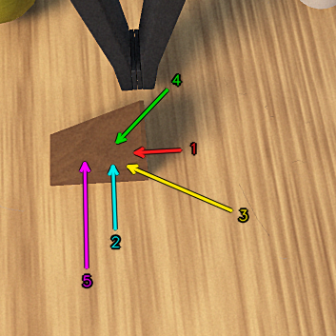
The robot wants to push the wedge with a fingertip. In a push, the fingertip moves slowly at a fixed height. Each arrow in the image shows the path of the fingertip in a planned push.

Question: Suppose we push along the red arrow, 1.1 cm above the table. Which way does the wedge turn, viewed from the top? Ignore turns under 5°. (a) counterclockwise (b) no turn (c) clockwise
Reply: b
